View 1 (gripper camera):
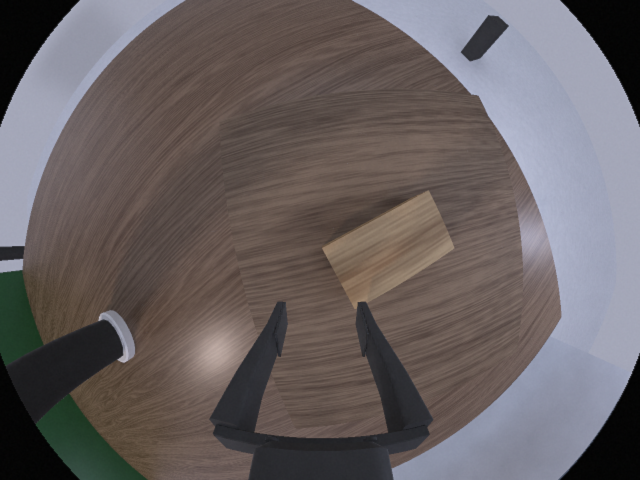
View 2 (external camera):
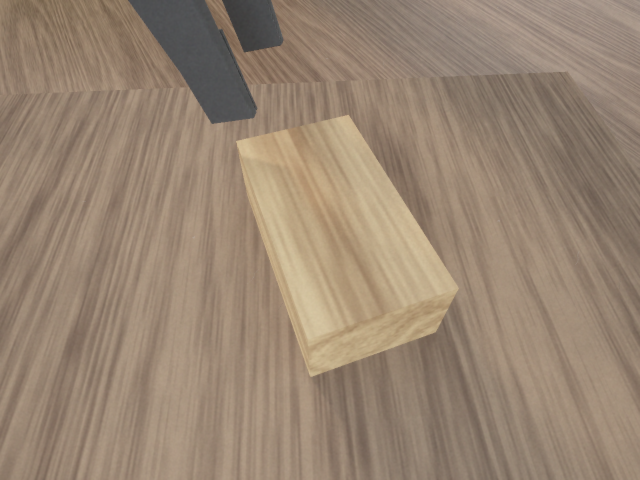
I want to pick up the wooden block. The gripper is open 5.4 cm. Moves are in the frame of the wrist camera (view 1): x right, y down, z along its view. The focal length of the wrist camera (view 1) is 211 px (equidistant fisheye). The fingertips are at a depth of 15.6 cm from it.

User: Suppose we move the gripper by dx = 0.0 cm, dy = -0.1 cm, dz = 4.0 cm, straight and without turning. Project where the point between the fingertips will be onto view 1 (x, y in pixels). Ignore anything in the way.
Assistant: (321, 299)

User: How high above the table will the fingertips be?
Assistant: 1.6 cm

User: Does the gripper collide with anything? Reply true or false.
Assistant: true
